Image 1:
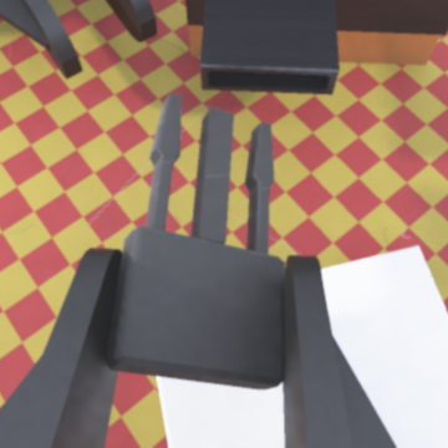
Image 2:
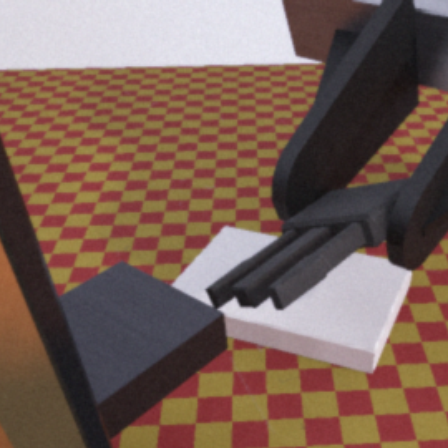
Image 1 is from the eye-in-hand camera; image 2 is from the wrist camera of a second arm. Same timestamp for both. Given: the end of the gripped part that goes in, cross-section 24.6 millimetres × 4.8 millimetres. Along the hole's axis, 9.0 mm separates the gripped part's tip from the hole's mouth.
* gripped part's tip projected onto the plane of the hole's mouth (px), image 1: (220, 79)
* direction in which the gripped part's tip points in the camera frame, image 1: [0.05, -0.85, 0.52]

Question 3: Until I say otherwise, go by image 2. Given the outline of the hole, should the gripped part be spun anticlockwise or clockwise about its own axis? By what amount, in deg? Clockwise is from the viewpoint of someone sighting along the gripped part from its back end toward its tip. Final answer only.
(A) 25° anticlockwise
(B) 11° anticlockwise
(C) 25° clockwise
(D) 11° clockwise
A
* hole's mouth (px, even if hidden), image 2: (175, 302)
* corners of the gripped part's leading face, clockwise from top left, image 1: (170, 92), (272, 124), (261, 135), (162, 105)
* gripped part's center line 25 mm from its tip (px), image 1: (208, 229)
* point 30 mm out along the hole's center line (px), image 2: (269, 239)

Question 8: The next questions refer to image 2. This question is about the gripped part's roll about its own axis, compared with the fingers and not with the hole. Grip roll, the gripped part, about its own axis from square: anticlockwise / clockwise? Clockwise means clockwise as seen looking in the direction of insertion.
clockwise
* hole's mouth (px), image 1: (268, 81)
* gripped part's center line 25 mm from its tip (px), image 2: (316, 243)

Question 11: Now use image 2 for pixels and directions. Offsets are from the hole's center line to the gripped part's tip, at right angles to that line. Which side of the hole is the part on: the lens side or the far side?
the lens side

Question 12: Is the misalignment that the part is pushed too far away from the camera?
No
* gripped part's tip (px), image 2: (242, 298)
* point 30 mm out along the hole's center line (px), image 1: (266, 213)

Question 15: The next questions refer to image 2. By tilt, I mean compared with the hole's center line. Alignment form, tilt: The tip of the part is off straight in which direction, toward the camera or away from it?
The tip is off straight by 2° away from the camera.

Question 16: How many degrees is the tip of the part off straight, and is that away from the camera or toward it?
2°, away from the camera

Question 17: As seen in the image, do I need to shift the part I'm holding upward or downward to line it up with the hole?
upward

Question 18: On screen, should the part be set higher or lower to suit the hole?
higher
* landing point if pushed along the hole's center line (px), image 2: (211, 321)

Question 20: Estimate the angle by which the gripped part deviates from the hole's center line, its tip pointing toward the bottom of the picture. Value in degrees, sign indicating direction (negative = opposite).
1
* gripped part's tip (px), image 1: (218, 115)

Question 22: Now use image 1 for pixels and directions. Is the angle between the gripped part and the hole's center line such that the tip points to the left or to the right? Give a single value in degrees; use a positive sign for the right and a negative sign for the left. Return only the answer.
1
